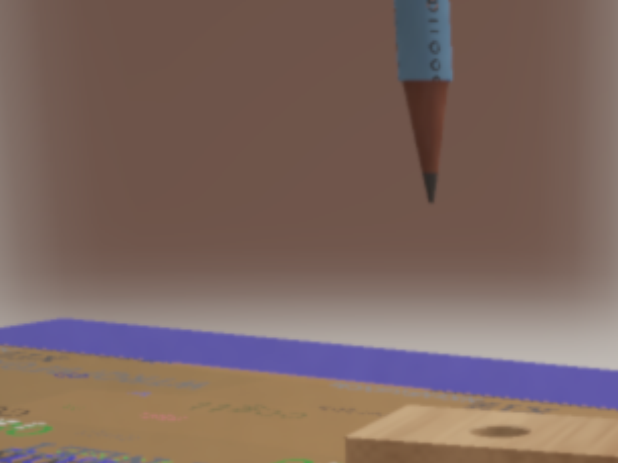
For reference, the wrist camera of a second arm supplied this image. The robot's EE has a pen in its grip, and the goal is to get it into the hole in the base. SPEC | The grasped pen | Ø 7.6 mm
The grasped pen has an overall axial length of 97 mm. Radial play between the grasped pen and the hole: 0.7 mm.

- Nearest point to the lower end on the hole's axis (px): (498, 206)
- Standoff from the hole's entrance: 32.7 mm

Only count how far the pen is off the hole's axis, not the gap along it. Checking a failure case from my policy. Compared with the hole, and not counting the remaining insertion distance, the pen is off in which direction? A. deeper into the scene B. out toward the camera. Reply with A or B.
A
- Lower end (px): (431, 203)
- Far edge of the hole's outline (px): (499, 424)

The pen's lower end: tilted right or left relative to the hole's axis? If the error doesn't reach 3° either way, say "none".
none

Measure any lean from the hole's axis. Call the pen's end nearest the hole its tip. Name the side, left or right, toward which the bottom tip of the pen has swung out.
right
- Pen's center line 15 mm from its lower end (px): (426, 95)
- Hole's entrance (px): (499, 430)
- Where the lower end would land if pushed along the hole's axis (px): (435, 423)
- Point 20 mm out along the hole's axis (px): (499, 296)
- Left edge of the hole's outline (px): (469, 430)
